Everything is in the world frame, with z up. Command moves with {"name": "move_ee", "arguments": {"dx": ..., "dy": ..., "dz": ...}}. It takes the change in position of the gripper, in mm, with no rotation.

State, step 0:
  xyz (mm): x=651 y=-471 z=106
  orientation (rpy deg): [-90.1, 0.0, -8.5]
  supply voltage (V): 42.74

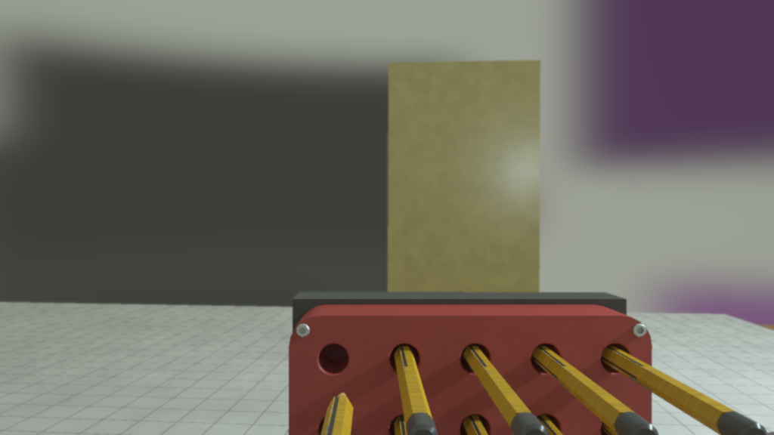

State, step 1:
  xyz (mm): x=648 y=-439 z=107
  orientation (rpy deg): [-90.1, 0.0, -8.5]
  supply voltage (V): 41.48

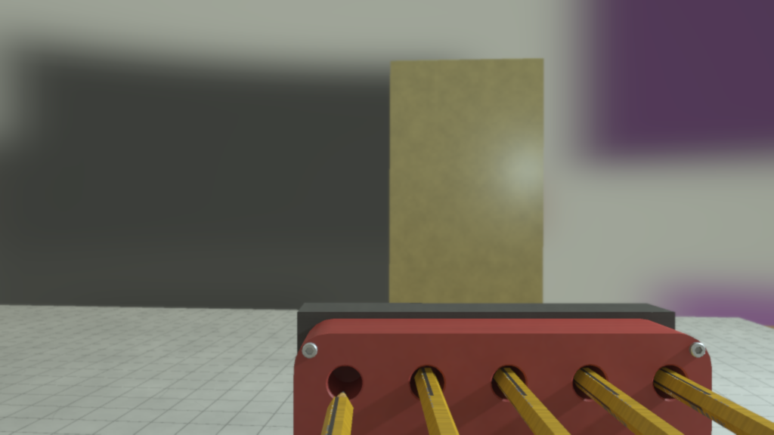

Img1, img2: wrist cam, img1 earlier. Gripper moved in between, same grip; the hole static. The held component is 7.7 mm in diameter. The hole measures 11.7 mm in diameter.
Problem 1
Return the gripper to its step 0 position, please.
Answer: {"name": "move_ee", "arguments": {"dx": 3, "dy": -32, "dz": -1}}
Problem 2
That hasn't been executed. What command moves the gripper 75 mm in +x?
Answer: {"name": "move_ee", "arguments": {"dx": 75, "dy": 0, "dz": 0}}
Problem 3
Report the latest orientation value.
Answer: [-90.1, 0.0, -8.5]
